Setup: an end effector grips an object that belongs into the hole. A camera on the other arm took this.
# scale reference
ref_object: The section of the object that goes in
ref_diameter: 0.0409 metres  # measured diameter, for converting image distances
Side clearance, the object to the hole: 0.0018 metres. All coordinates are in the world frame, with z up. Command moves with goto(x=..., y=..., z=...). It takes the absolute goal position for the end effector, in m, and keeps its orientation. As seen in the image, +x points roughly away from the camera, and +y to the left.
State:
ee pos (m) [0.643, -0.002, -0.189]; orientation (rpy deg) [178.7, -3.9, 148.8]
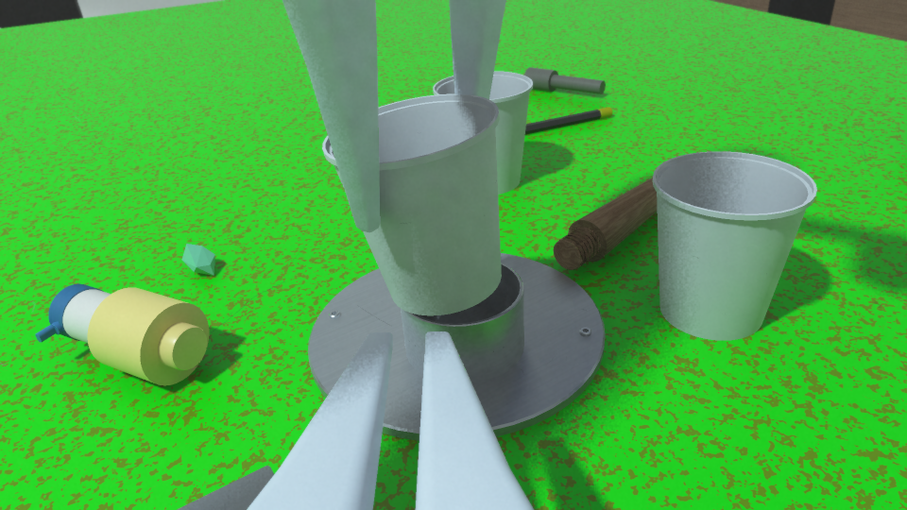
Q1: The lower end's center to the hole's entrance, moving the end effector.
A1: goto(x=0.649, y=-0.007, z=-0.196)

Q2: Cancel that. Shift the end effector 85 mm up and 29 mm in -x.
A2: goto(x=0.614, y=-0.002, z=-0.104)
